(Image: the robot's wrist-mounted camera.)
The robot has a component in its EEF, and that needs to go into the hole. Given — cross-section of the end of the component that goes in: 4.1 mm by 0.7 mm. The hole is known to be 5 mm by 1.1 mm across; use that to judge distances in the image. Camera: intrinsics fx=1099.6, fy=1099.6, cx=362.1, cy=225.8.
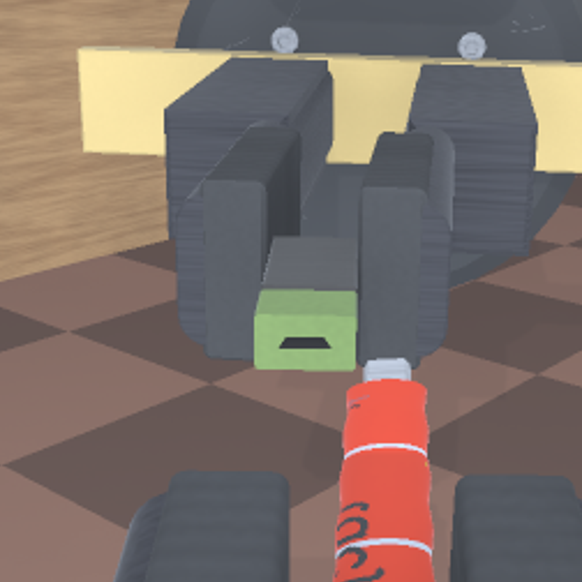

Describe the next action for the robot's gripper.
Tilt the component's rear end 5° closer to the camera, pivoting on its tip. Roll it 6° clockwise, as seen from its rear end. Shift the component 7 mm left. Then guide it straight in.

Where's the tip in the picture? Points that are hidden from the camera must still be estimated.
(386, 362)

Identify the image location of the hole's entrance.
(305, 342)

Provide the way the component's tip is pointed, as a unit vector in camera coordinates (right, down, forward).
[0.03, -0.38, 0.93]

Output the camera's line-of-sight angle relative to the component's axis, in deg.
29°

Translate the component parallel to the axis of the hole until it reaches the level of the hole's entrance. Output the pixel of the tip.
(386, 348)
